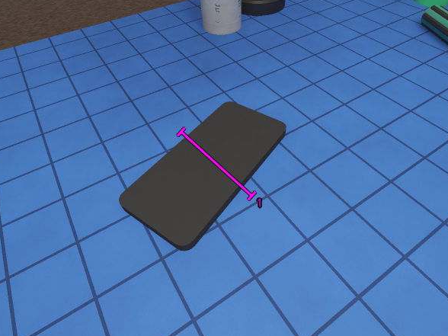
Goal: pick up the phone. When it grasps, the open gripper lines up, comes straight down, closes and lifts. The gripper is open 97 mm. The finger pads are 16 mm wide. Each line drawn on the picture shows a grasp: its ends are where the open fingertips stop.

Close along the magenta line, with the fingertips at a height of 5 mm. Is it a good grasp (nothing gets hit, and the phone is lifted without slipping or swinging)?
No.
